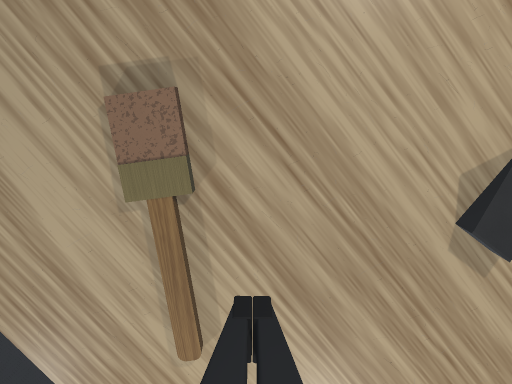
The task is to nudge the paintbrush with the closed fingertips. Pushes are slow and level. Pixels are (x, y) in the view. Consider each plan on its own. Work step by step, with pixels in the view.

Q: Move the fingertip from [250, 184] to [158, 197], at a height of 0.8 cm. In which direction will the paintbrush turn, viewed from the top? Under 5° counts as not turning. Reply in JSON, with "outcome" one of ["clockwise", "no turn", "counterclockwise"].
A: Center of mass: [162, 204]
Looking along the push, its line passes 0.6 cm right of the center of mass.
Pushing on the right turns it counterclockwise.
Answer: {"outcome": "counterclockwise"}

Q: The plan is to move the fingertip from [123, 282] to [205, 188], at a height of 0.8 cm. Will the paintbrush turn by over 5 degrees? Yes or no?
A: Center of mass: [162, 204]
Looking along the push, its line passes 1.5 cm right of the center of mass.
Pushing on the right turns it counterclockwise.
Answer: Yes

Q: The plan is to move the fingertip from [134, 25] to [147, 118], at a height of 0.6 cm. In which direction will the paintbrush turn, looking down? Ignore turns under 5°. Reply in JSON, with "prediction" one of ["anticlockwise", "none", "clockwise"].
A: Center of mass: [162, 204]
Looking along the push, its line passes 0.2 cm right of the center of mass.
That leaves almost no lever to turn it.
Answer: {"prediction": "none"}
